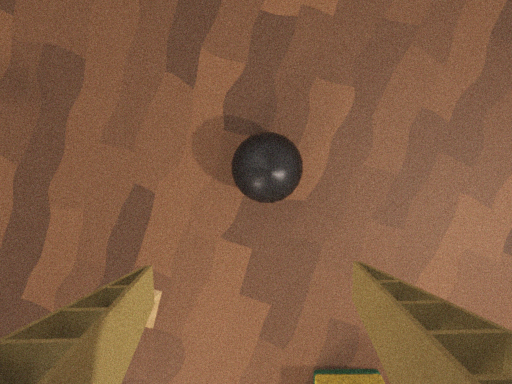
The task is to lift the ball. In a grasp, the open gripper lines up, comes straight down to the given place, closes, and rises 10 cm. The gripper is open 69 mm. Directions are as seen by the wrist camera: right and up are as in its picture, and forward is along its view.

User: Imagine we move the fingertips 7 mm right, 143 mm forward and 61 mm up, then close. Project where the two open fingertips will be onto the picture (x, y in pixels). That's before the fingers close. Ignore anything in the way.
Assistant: (215, 150) and (314, 148)

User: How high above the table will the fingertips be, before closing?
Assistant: 31 mm

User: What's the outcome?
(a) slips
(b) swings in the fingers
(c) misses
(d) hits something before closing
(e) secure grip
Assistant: e
